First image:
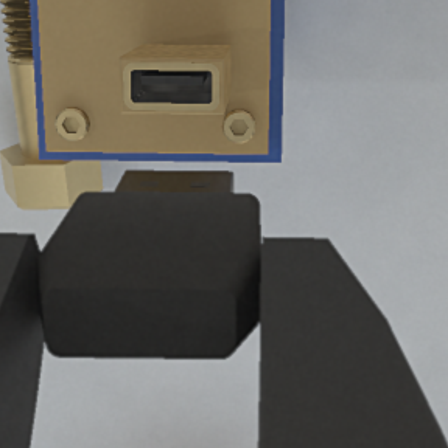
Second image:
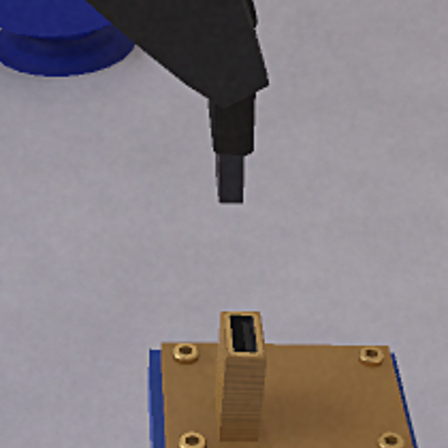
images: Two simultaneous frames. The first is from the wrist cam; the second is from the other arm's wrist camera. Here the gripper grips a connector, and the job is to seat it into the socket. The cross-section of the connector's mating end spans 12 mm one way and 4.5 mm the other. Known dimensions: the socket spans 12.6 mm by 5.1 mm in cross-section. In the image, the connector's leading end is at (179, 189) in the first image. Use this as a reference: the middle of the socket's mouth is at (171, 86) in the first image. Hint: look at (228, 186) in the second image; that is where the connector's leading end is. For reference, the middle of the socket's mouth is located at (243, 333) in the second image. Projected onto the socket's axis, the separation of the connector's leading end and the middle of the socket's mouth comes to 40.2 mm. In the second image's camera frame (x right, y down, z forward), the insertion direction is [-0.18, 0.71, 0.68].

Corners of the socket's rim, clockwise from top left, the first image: (130, 69), (212, 70), (212, 103), (131, 102)
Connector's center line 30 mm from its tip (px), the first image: (146, 302)
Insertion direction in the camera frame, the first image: [0.02, -0.27, 0.96]
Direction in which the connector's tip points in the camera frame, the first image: [0.01, -0.31, 0.95]
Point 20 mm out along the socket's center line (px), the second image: (250, 257)
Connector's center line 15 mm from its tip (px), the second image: (230, 115)
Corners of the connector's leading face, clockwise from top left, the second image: (214, 168), (238, 168), (243, 204), (218, 204)
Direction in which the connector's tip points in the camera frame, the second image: [-0.15, 0.69, 0.70]
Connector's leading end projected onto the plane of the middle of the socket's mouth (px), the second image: (217, 349)
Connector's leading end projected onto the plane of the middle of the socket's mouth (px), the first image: (205, 124)
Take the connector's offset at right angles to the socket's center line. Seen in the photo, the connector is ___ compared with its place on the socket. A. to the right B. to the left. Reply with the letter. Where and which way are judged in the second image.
B
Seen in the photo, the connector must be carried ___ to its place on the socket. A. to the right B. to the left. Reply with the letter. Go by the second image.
A
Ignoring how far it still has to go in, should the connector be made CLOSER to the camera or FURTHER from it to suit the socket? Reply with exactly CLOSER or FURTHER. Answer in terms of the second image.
FURTHER
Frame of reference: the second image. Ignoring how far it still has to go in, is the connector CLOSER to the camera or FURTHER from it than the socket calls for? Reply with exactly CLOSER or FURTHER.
CLOSER
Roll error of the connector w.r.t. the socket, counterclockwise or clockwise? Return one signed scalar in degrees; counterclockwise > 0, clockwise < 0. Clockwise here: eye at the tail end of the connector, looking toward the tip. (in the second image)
0
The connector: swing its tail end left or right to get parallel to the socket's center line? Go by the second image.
Right
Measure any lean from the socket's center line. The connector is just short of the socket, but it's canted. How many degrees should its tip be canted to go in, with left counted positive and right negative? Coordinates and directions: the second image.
+2°
